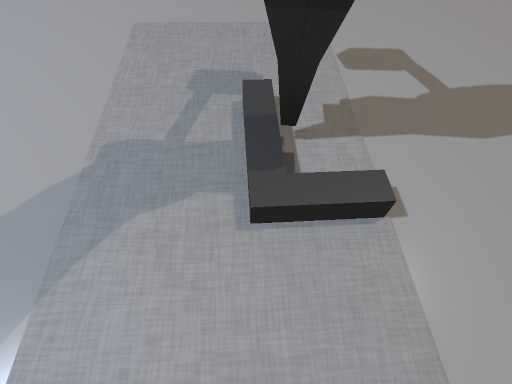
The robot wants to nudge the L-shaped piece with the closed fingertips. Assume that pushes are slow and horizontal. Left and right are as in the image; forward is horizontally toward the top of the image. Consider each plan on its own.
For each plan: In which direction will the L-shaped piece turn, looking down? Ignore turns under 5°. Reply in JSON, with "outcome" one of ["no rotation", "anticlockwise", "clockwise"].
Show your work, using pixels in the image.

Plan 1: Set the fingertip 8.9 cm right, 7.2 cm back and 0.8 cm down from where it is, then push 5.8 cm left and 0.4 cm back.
Center of mass: [285, 159]
Path: [416, 202] to [337, 205]
Looking along the push, its line passes 4.3 cm left of the center of mass.
Pushing on the left turns it clockwise.
Answer: {"outcome": "clockwise"}

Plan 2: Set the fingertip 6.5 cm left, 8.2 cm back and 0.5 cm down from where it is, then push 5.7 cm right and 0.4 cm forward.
Center of mass: [285, 159]
Path: [200, 209] to [283, 205]
Looking along the push, its line passes 4.3 cm right of the center of mass.
Pushing on the right turns it counterclockwise.
Answer: {"outcome": "anticlockwise"}

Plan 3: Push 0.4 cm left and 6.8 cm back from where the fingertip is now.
Center of mass: [285, 159]
Path: [288, 122] to [288, 189]
Looking along the push, its line passes 0.1 cm left of the center of mass.
That leaves almost no lever to turn it.
Answer: {"outcome": "no rotation"}

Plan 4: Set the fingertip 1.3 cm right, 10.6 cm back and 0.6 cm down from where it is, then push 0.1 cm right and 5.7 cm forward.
Center of mass: [285, 159]
Path: [316, 243] to [309, 174]
Looking along the push, its line passes 1.7 cm right of the center of mass.
Pushing on the right turns it counterclockwise.
Answer: {"outcome": "anticlockwise"}

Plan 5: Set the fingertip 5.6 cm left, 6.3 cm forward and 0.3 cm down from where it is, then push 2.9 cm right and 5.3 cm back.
Center of mass: [285, 159]
Path: [225, 78] to [255, 116]
The line of the push goes through the center of mass.
The fingertip meets that side 66° from head-on, so it slides along it, and the force ends up left of the center of mass.
That turns it clockwise.
Answer: {"outcome": "clockwise"}

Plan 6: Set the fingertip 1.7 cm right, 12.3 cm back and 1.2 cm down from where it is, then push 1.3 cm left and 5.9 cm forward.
Center of mass: [285, 159]
Path: [324, 271] to [296, 193]
The line of the push goes through the center of mass.
That leaves almost no lever to turn it.
Answer: {"outcome": "no rotation"}

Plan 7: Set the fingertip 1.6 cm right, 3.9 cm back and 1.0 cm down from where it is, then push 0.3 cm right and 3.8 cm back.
Center of mass: [285, 159]
Path: [309, 166] to [318, 207]
Looking along the push, its line passes 1.9 cm left of the center of mass.
Pushing on the left turns it clockwise.
Answer: {"outcome": "clockwise"}

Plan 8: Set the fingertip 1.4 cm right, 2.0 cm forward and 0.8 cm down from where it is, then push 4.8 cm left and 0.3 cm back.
Center of mass: [285, 159]
Path: [301, 113] to [247, 115]
Looking along the push, its line passes 5.4 cm right of the center of mass.
Pushing on the right turns it counterclockwise.
Answer: {"outcome": "anticlockwise"}
